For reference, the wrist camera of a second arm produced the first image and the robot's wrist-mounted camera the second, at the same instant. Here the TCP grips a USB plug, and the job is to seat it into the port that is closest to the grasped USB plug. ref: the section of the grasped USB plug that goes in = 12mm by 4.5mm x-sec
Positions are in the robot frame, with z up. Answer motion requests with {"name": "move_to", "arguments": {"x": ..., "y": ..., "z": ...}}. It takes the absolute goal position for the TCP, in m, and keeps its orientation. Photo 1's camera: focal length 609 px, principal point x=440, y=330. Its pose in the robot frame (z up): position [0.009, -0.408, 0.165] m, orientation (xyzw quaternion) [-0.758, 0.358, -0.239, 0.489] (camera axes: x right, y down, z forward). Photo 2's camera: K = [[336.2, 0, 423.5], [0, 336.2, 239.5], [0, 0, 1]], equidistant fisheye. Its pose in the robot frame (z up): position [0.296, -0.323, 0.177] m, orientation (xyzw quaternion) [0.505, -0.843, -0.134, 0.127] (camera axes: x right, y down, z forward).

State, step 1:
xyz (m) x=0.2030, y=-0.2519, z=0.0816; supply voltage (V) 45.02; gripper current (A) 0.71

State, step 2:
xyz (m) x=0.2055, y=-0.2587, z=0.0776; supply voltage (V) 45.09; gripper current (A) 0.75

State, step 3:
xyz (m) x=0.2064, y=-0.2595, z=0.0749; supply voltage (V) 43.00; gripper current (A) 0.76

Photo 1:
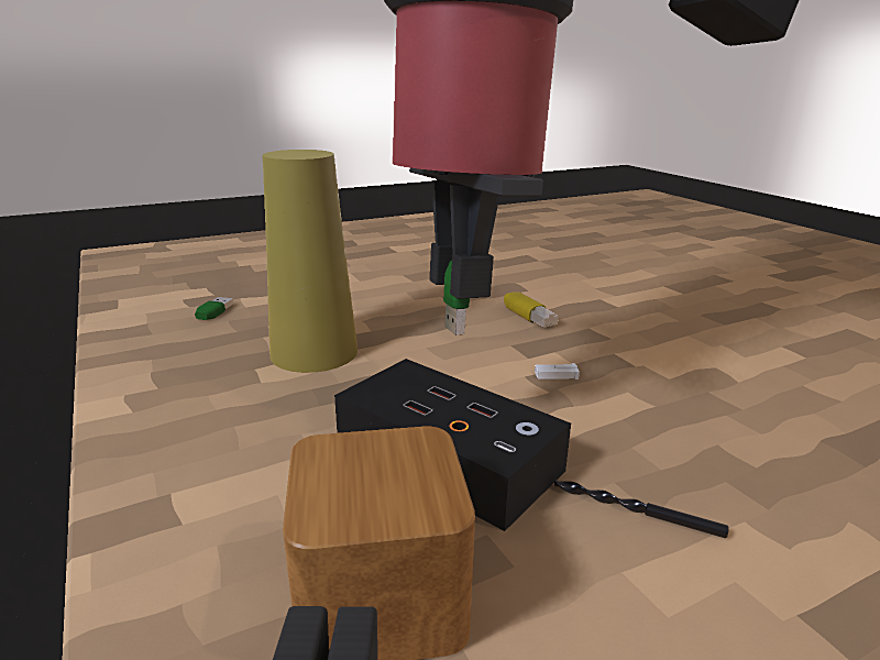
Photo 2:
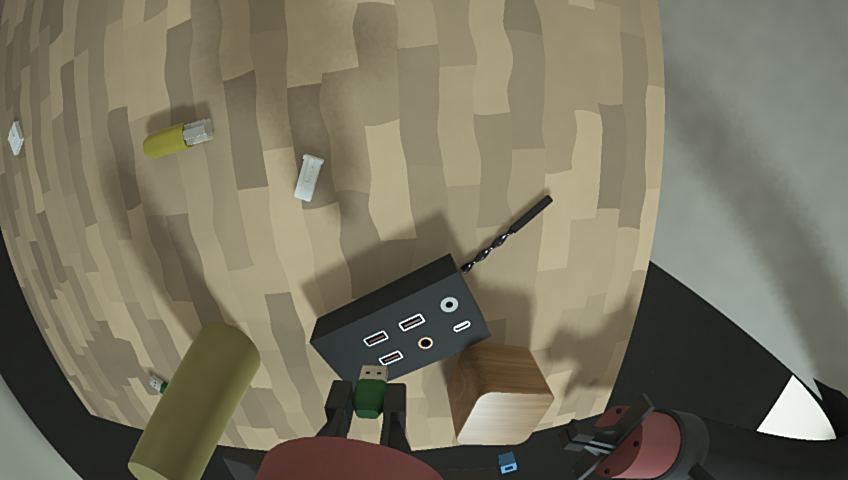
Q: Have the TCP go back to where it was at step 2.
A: {"name": "move_to", "arguments": {"x": 0.2055, "y": -0.2587, "z": 0.0776}}
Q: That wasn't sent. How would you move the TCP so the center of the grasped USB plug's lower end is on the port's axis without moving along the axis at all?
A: {"name": "move_to", "arguments": {"x": 0.2024, "y": -0.2560, "z": 0.0749}}
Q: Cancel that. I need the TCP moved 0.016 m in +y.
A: {"name": "move_to", "arguments": {"x": 0.2064, "y": -0.2435, "z": 0.0749}}
